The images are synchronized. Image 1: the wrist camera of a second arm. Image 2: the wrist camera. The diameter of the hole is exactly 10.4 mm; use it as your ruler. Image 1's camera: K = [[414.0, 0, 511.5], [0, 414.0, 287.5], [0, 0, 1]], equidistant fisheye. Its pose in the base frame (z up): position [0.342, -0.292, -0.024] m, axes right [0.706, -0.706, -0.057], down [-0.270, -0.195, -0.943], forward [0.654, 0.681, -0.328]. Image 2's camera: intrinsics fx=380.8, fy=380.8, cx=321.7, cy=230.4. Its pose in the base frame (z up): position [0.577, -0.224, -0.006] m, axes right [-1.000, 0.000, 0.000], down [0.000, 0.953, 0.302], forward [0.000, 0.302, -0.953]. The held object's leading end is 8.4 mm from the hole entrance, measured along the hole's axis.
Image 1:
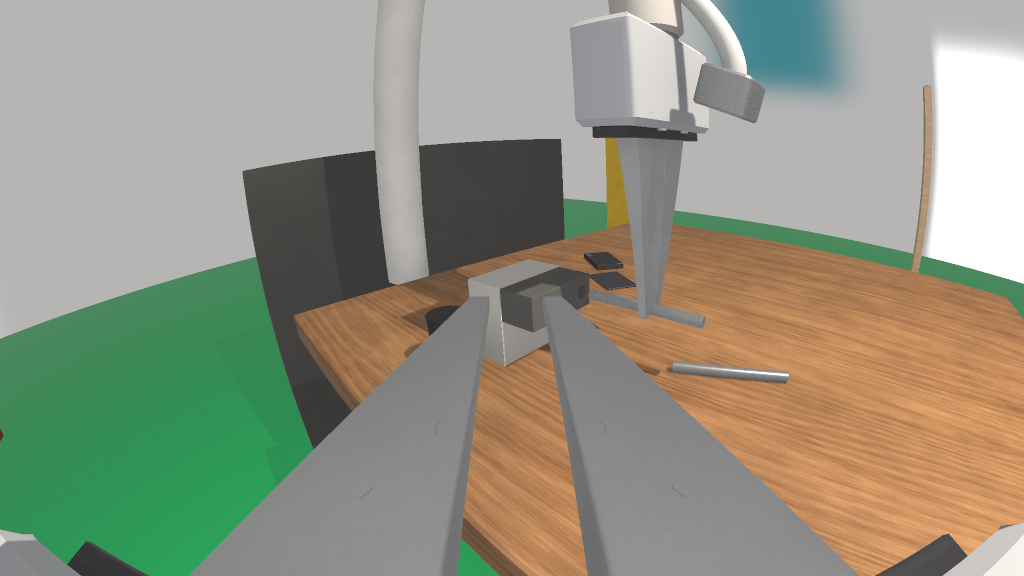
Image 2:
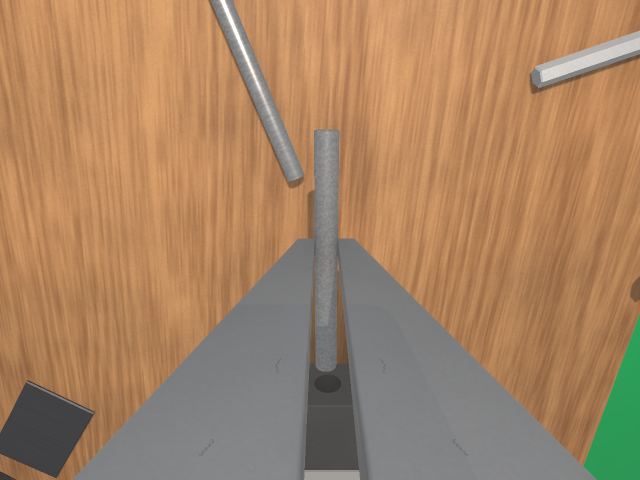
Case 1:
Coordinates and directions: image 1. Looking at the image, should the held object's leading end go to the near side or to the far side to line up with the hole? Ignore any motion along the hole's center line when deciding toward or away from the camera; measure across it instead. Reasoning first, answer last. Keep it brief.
Image 1: tip at (591, 294), hole at (581, 292)
Image 2: tip at (325, 364), hole at (327, 383)
Let g be the gap along the axis, d the offset away from image 1's camera, and s the offset downward in image 1
s ≈ -0.2 mm
In image 1 it looks 7.4 mm out along the axis: 0.83 g + 0.55 d = 7.4
In image 2 it looks -0.8 mm across the axis (right is positive): -0.92 d + 0.39 s = -0.8
Solving: g = 8.4 mm, d = 0.8 mm
So: near side
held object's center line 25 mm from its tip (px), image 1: (621, 301)
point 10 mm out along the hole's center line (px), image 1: (593, 294)
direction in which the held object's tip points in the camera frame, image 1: [-0.71, -0.19, 0.68]
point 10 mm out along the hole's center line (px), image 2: (327, 361)
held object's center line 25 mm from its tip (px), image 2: (326, 305)
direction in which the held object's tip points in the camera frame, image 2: [0.00, 0.95, 0.30]
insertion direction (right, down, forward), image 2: [0.00, 0.95, 0.30]
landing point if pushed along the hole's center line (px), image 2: (325, 383)
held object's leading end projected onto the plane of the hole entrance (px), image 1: (582, 291)
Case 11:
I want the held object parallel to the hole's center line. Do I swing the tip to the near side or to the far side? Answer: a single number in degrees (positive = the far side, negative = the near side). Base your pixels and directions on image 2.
0
